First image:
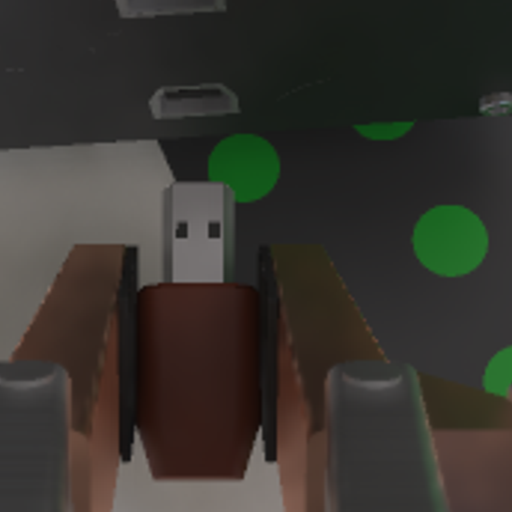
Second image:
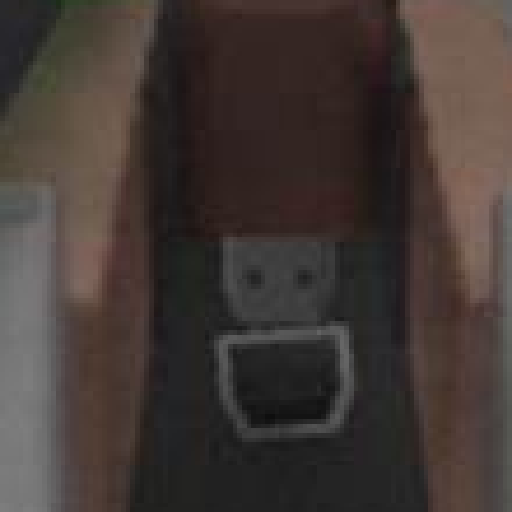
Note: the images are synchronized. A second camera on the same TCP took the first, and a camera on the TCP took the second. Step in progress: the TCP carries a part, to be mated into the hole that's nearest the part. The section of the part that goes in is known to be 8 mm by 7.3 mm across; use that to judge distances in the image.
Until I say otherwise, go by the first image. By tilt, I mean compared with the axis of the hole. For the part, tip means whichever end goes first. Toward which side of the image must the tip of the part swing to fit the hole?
Left
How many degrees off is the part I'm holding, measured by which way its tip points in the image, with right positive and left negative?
3°
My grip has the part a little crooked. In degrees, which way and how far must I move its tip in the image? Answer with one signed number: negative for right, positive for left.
3°
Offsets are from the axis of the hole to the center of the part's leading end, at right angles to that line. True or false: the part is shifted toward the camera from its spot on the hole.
False
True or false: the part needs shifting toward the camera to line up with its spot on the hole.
True
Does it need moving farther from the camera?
No.
